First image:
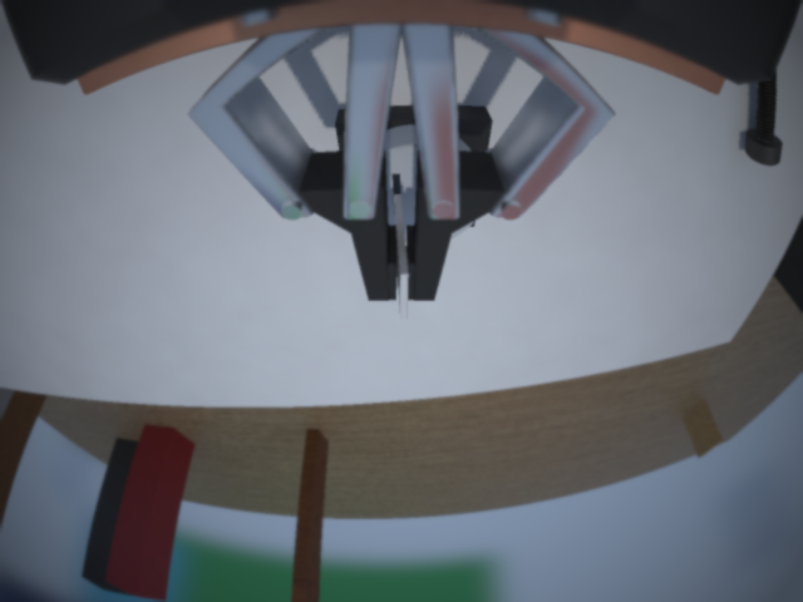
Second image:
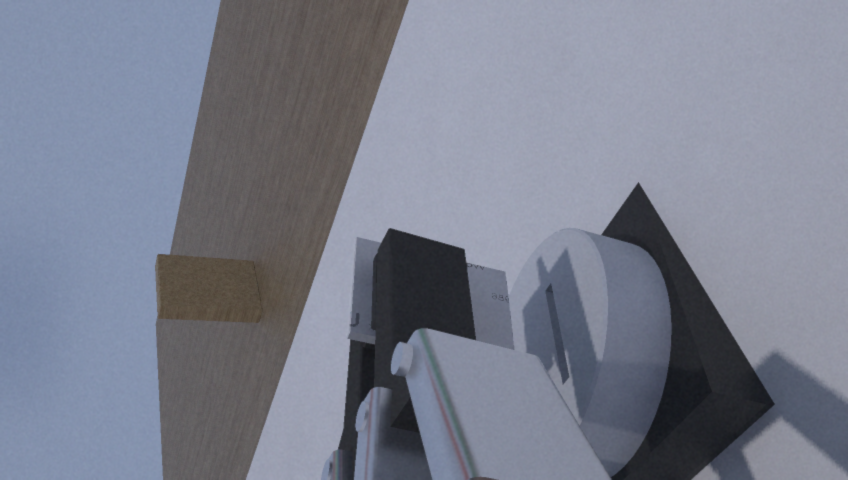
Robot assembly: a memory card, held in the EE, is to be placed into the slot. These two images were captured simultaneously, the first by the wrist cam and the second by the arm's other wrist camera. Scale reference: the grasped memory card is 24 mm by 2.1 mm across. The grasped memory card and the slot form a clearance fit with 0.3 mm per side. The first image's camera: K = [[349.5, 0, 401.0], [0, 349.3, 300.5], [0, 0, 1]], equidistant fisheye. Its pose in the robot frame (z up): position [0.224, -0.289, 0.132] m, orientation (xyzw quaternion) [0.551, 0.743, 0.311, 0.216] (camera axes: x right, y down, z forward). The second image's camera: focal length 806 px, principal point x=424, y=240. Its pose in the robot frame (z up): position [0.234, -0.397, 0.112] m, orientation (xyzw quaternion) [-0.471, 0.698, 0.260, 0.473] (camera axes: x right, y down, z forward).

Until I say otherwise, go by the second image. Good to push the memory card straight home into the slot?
Yes. It's lined up and straight, so push it straight in.

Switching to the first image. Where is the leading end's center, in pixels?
x=397, y=220

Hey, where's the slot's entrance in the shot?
x=397, y=200

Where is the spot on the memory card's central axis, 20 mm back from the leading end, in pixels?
x=401, y=266

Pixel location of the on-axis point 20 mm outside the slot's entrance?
x=398, y=241

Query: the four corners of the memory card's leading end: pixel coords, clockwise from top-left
x=394, y=194, x=400, y=194, x=400, y=243, x=395, y=243

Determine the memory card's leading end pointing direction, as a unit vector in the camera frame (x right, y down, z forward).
[-0.06, -0.85, 0.53]

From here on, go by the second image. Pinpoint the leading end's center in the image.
x=509, y=319

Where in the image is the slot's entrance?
x=556, y=331

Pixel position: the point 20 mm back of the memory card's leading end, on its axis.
x=412, y=298

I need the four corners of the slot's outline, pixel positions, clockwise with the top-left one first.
x=551, y=282, x=569, y=376, x=562, y=385, x=545, y=290

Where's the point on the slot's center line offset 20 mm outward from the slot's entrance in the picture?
x=464, y=309

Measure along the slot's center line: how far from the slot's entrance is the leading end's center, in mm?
10.4 mm

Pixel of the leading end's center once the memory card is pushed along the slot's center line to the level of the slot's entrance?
x=556, y=330

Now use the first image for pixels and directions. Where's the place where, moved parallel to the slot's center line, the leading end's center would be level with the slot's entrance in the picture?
x=397, y=200
